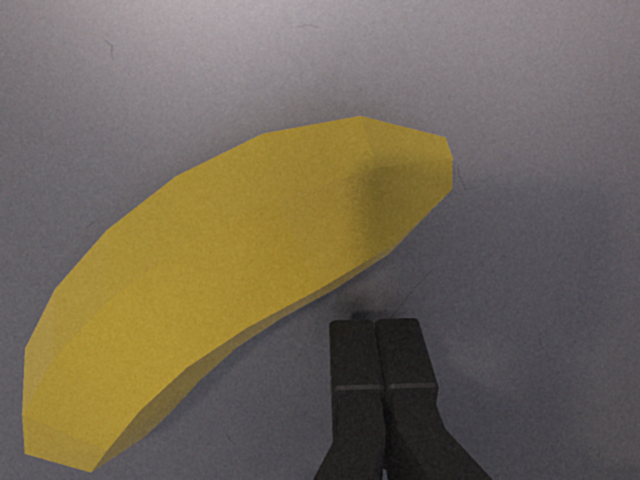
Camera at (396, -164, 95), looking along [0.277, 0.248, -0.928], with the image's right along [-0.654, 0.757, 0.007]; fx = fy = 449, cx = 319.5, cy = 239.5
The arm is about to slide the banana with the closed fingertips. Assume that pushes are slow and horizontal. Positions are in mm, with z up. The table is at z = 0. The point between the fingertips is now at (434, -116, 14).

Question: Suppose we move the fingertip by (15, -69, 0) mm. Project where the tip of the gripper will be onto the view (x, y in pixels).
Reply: (53, 212)

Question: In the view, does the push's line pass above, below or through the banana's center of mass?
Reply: Above it

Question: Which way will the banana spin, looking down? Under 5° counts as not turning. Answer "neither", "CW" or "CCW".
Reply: CCW

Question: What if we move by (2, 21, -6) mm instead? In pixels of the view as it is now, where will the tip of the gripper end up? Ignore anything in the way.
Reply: (425, 398)
